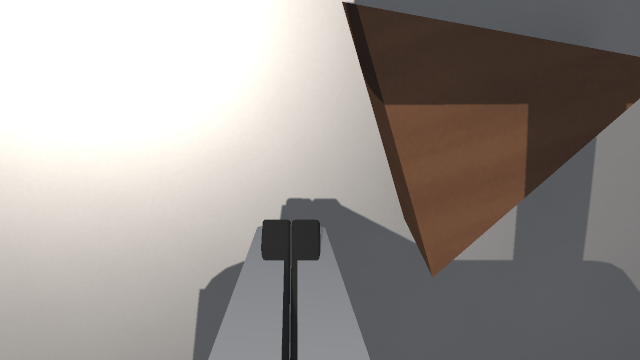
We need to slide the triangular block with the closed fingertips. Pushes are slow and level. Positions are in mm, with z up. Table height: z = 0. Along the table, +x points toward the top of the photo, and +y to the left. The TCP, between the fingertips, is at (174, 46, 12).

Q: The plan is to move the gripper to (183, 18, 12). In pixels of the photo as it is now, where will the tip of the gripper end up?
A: (429, 189)

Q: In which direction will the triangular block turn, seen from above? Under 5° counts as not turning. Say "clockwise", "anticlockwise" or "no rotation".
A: anticlockwise
